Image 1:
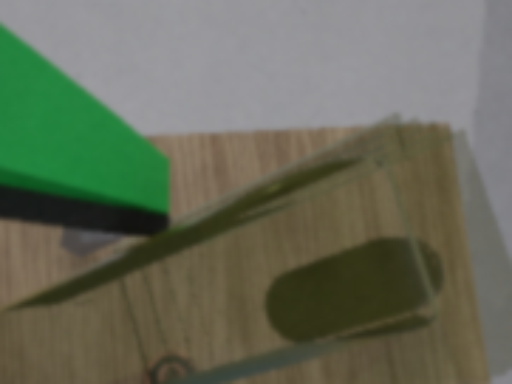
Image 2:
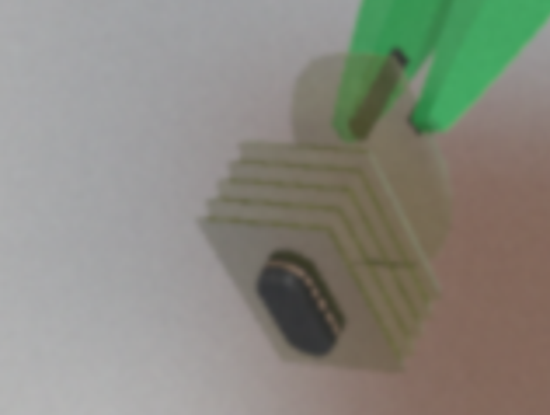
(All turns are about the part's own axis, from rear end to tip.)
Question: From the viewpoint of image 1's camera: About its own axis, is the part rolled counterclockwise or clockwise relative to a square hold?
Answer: Counterclockwise

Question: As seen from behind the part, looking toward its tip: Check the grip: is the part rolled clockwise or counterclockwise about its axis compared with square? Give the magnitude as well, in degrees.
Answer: Counterclockwise, 17 degrees

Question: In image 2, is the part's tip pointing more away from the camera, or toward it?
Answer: Toward

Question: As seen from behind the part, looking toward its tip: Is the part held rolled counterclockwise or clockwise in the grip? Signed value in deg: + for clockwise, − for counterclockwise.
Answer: -17
